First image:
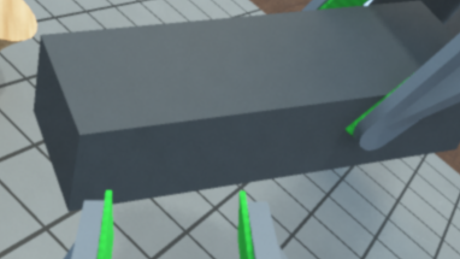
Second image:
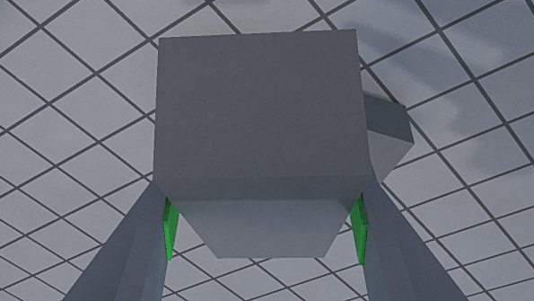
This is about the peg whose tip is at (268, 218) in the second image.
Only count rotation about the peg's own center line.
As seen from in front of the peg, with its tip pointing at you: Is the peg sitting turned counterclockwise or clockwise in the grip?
clockwise
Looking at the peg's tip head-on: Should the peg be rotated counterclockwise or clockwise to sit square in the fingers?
counterclockwise
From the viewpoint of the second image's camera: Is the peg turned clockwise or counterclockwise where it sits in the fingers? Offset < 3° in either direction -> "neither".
neither
